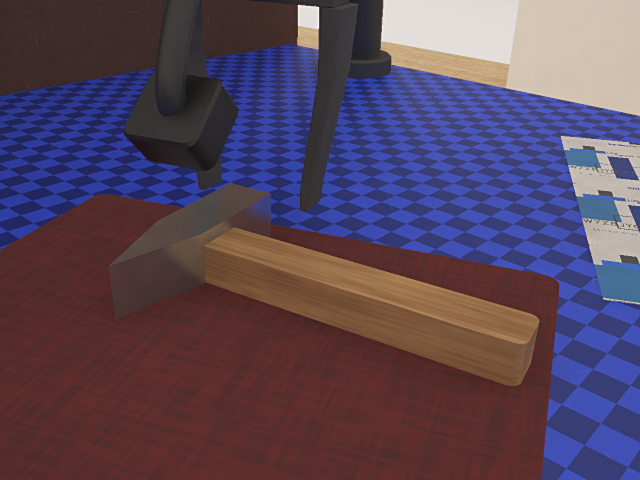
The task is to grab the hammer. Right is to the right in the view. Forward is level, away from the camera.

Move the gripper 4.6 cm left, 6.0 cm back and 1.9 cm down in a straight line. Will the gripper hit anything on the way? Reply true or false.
true
